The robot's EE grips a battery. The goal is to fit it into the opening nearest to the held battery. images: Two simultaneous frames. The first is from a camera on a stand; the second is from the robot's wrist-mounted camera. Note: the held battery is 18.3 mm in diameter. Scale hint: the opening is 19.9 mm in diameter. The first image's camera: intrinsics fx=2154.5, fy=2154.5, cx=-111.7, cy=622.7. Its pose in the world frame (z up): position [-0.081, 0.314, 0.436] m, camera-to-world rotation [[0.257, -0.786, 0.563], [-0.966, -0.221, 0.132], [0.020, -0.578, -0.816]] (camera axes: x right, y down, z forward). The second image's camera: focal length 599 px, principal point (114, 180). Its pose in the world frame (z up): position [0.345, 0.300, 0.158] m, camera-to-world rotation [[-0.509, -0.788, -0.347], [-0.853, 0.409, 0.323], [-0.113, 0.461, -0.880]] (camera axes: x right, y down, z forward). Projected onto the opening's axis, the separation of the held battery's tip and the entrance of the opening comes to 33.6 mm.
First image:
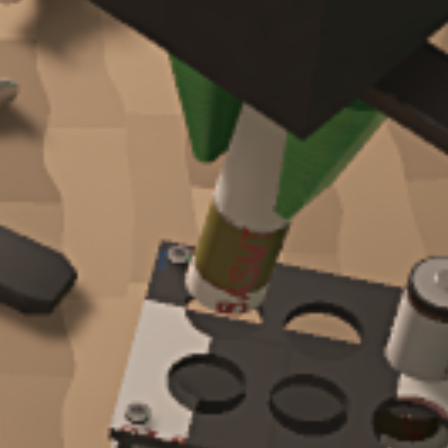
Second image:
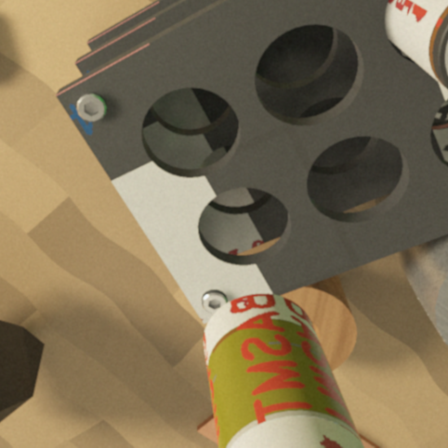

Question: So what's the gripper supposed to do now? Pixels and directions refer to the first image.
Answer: Swing the battery's tail end 6 degrees left, pivoting on its tip. Shift the battery 1 mm right and 1 mm away from the camera. Then push it straight in.
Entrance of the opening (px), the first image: (207, 383)
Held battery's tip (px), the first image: (224, 287)
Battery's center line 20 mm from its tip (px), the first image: (247, 223)
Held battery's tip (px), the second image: (258, 338)
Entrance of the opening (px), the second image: (243, 228)
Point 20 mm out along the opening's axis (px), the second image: (252, 284)
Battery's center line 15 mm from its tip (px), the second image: (276, 403)
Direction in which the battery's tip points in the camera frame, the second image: [0.05, -0.39, 0.92]
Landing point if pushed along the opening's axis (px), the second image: (242, 231)
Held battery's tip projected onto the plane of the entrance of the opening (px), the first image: (204, 385)
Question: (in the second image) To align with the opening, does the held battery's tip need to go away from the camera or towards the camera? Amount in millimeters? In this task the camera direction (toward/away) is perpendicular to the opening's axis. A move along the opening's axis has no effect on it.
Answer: 1 mm towards
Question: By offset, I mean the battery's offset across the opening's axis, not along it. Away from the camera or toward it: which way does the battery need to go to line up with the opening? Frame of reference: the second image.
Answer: toward
